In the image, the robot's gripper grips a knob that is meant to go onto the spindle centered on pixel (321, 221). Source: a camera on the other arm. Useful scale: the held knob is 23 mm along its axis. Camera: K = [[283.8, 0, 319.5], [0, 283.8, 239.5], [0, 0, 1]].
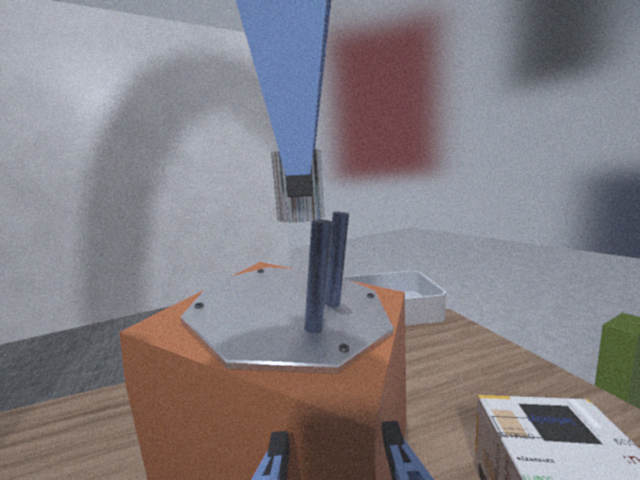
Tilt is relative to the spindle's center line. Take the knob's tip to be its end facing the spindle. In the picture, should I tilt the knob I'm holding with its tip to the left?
Yes
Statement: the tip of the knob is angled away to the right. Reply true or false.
true
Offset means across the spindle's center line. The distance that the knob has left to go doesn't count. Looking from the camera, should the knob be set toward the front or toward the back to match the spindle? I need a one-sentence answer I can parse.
It should be set toward the back.
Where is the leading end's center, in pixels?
(301, 217)
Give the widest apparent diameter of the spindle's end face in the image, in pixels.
21 px
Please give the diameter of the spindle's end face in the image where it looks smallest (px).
4 px
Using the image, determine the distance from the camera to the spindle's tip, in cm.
11.8 cm
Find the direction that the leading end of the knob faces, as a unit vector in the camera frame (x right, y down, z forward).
[0.06, 0.97, 0.25]
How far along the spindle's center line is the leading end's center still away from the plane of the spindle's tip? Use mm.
3 mm
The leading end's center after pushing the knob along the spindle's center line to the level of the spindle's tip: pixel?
(300, 226)
